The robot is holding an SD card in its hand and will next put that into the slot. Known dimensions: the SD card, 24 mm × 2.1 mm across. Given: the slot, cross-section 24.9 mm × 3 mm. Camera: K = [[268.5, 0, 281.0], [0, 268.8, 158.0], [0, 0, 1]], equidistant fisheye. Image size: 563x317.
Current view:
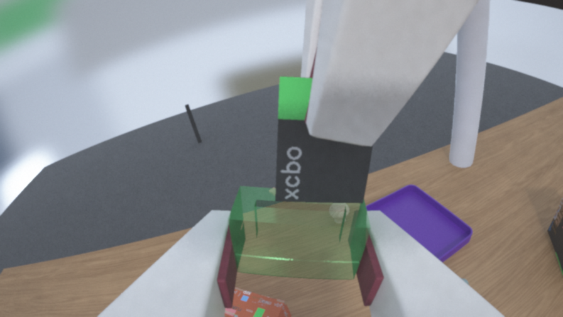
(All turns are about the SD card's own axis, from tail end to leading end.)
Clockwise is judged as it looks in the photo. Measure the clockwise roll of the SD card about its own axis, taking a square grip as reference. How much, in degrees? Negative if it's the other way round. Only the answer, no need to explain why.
3

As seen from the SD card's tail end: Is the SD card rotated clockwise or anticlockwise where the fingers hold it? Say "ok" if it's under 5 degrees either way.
ok

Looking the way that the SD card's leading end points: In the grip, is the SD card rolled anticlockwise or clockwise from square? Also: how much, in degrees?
3 degrees clockwise

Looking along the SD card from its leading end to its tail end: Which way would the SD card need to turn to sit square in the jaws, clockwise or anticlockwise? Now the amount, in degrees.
3 degrees clockwise
